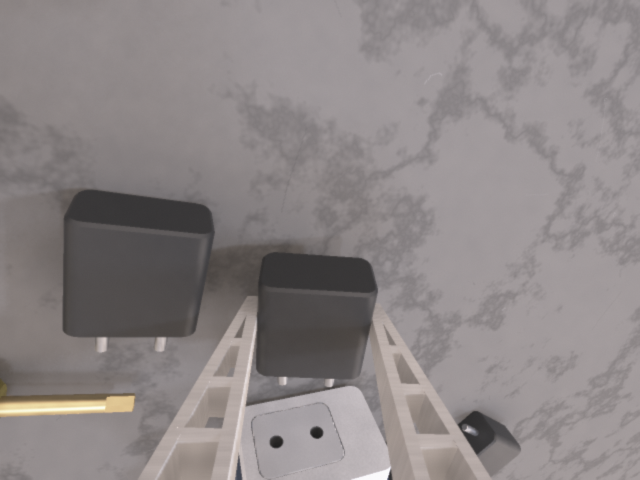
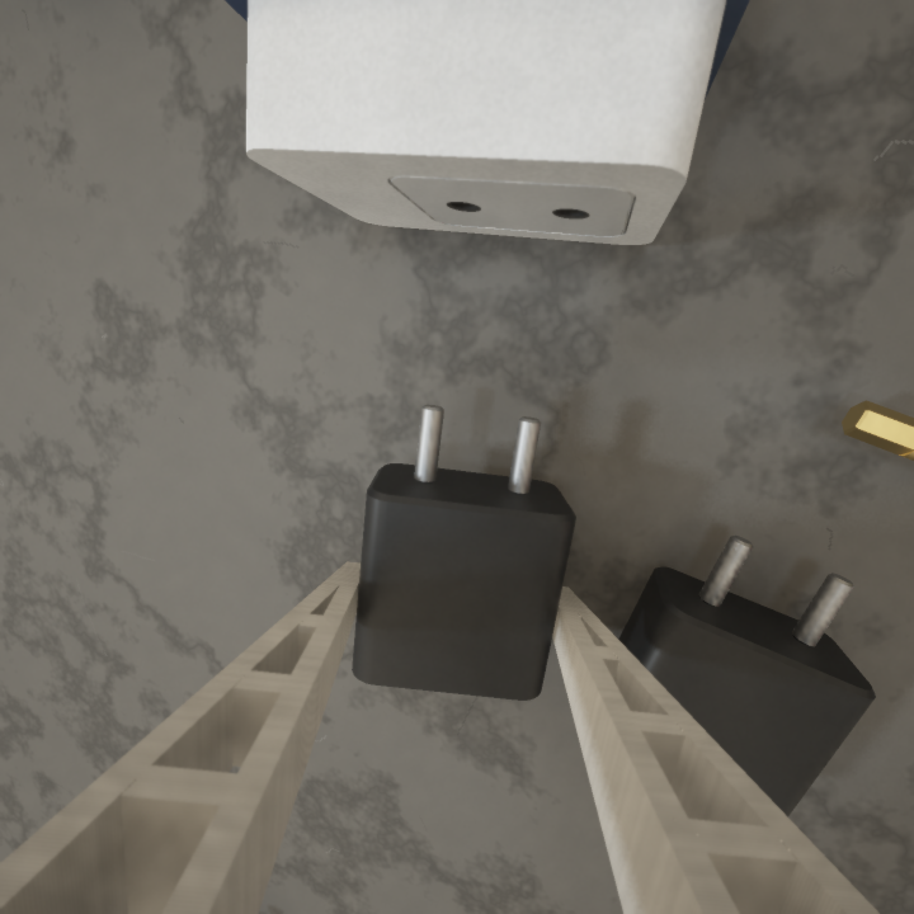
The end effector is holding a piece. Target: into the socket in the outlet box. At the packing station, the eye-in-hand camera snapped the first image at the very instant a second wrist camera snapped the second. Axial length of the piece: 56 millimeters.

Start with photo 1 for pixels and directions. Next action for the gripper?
Roll the piece 16 deg counterclockwise, as seen from its tail end. Move the piece 0.9 mm left. Then push it straight in.
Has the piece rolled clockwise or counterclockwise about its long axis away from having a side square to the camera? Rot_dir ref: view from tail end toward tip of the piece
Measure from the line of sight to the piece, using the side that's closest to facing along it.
Counterclockwise
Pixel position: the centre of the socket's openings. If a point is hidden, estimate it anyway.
(296, 437)
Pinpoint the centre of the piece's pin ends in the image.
(305, 382)
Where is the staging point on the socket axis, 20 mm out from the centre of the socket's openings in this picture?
(300, 408)
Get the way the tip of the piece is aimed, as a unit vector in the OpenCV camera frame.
[-0.11, 0.87, 0.48]
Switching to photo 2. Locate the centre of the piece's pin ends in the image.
(482, 412)
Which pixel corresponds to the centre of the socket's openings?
(515, 210)
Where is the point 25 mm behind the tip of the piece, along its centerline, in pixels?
(465, 531)
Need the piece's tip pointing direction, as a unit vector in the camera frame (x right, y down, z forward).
[0.13, -0.96, -0.25]
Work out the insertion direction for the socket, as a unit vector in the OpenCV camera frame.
[0.13, -0.96, -0.25]
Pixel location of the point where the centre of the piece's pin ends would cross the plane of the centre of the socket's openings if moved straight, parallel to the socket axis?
(510, 209)
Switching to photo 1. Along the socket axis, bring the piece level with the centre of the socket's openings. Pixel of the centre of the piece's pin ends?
(298, 436)
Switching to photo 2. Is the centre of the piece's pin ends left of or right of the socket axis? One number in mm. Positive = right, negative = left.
-0.9
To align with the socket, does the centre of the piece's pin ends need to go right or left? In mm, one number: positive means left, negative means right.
-0.9
